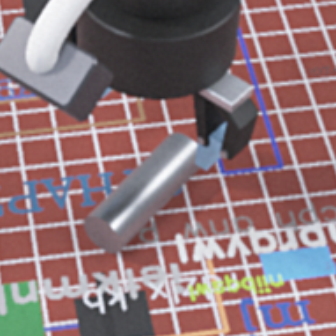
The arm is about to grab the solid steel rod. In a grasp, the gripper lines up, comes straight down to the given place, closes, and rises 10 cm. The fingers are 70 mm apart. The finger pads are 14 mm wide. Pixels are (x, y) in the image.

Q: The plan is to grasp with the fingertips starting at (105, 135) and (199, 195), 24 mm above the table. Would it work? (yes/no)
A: no
